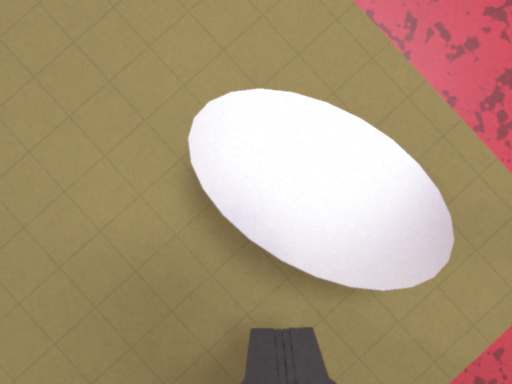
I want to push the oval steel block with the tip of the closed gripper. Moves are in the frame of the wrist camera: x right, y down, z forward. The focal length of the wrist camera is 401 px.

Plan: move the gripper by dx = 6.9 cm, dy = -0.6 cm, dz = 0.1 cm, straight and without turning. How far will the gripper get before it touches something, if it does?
All the way
